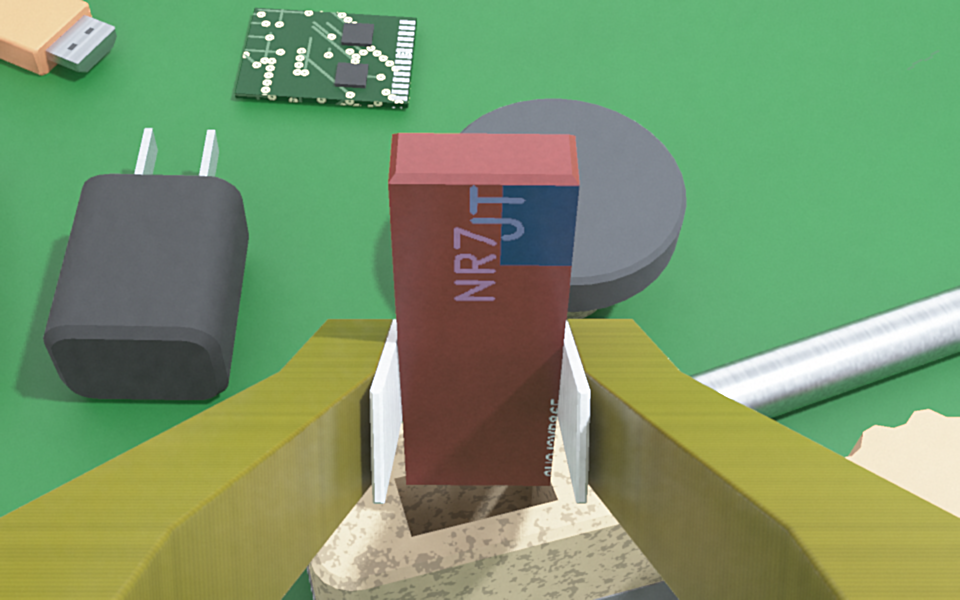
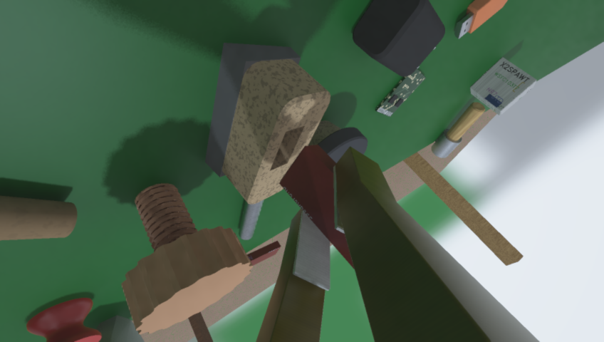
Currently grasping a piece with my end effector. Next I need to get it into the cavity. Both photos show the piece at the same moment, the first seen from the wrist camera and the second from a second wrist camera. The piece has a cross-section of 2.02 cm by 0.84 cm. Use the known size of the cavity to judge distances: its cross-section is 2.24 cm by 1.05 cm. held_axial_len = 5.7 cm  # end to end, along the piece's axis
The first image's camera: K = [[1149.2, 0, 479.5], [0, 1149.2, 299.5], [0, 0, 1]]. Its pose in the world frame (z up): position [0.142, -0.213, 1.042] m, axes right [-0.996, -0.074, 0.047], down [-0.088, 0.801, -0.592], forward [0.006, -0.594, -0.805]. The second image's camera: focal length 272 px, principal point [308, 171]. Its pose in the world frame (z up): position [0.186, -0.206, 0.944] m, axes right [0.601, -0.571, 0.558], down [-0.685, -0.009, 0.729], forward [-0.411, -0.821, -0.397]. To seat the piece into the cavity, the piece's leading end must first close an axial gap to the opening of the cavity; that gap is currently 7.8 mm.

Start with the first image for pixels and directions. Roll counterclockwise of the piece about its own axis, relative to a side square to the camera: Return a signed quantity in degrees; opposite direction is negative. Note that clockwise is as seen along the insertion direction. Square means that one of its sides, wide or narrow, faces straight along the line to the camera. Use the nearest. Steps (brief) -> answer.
Across its tip, its midline runs from [413, 463] to [543, 464]
Square to the camera, that would run from [413, 463] to [543, 465]
So it's rolled about 1° counterclockwise
=> +1
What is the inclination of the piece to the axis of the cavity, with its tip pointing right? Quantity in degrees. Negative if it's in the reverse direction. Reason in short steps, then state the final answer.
Tip at [478, 464]
50 mm back along its center line: [483, 201]
If it were straight, that would be at [481, 201]
The difference has a component of 1.0 px right
At about 8.96 px/mm, that's 1.0 / 8.96 = 0.1 mm
Its back end leans asin(0.1 / 50) = 0° that way
=> 0
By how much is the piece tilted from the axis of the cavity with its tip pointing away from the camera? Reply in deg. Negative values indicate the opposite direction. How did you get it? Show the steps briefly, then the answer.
If it were straight, the piece would be seen about 35° from end-on
It's seen about 36° from end-on
Its back end leans 36 - 35 = 1° away from the camera, so its tip points toward the camera
=> -1
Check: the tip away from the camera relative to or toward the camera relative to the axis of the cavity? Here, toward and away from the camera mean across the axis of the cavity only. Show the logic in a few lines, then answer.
The first image: tip at [478, 464], cavity at [475, 489]
The second image: tip at [297, 163], cavity at [286, 149]
Let g be the gap along the axis, d the offset away from the first image's camera, and s the offset to the right in the first image
s ≈ 0.3 mm
In the first image it looks 3.5 mm out along the axis: 0.56 g + 0.83 d = 3.5
In the second image it looks 6.8 mm out along the axis: 0.91 g + 0.37 d + 0.2 s = 6.8
Solving: g = 7.8 mm, d = -1.1 mm
=> toward
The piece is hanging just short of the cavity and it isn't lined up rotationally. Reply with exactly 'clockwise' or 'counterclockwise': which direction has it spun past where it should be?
clockwise
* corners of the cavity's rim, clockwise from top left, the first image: [393, 478], [535, 444], [558, 500], [411, 537]
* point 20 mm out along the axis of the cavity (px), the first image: [476, 405]
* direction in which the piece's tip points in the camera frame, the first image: [-0.01, 0.69, 0.72]
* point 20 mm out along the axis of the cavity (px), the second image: [319, 183]
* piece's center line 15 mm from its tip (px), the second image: [322, 189]
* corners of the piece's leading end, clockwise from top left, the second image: [304, 145], [314, 144], [290, 178], [280, 180]
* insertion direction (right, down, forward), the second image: [-0.65, -0.69, 0.31]
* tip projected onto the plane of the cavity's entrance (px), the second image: [284, 149]
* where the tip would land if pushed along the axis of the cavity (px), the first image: [477, 495]
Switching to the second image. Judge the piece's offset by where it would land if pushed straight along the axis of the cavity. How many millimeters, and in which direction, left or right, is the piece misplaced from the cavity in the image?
0.8 mm, left
